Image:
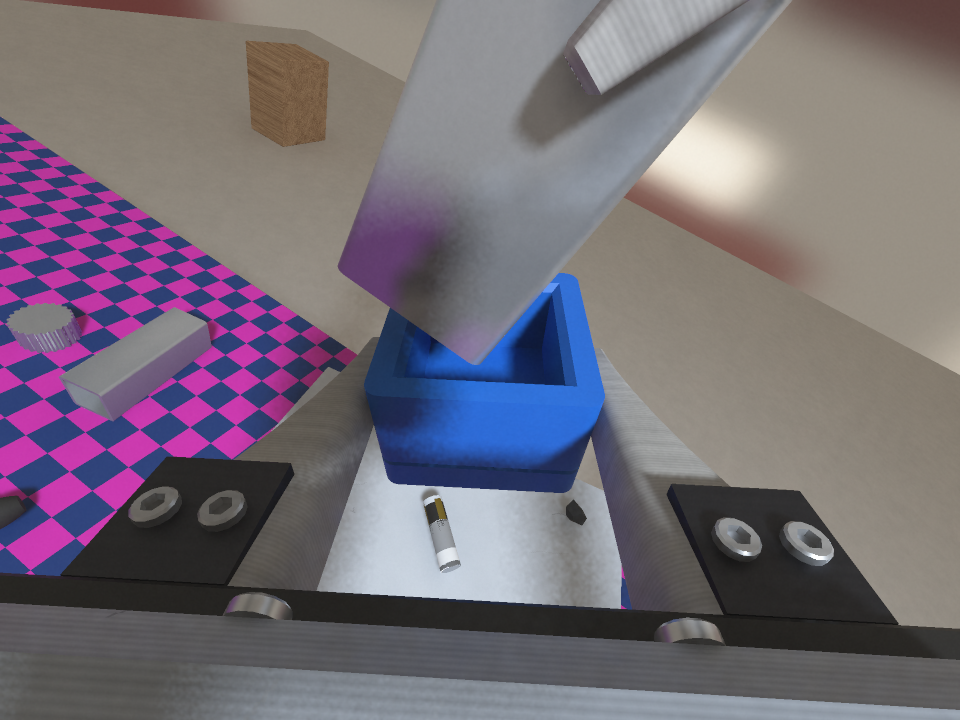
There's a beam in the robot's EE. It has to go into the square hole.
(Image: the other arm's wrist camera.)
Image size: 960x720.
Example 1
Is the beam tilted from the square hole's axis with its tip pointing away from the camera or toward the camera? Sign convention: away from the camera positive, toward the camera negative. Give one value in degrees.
4

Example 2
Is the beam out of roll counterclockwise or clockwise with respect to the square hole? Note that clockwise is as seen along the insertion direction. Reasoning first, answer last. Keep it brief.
Across its tip, its midline runs from (376, 236) to (500, 326)
Matched to the square hole, that would run from (368, 246) to (503, 313)
So it's rolled about 17° clockwise
So: clockwise

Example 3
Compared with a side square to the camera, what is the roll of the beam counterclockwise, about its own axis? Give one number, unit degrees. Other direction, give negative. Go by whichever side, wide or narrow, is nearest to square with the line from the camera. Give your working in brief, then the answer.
Across its tip, its midline runs from (376, 236) to (500, 326)
Square to the camera, that would run from (373, 239) to (502, 322)
So it's rolled about 6° clockwise
So: -6

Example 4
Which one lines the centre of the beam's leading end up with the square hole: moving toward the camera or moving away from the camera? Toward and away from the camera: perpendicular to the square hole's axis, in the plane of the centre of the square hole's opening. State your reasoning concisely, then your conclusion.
Tip at (440, 282), square hole at (487, 323)
Gap along the axis ≈ 8.9 mm
Pushed straight in, it lands at (441, 317)
Its miss has a component of 5.7 px away from the camera
Scale that way ≈ 2.92 px/mm
Offset = 5.7 / 2.92 = 2.0 mm
So: toward

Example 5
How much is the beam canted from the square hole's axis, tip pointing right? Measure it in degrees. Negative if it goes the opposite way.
-28

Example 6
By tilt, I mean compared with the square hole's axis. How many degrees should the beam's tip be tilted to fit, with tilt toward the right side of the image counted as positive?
28°
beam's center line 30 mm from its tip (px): (526, 141)
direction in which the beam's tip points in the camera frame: [-0.50, 0.59, 0.64]
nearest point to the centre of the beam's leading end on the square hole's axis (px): (489, 288)
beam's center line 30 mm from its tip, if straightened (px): (431, 108)
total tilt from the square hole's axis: 29°
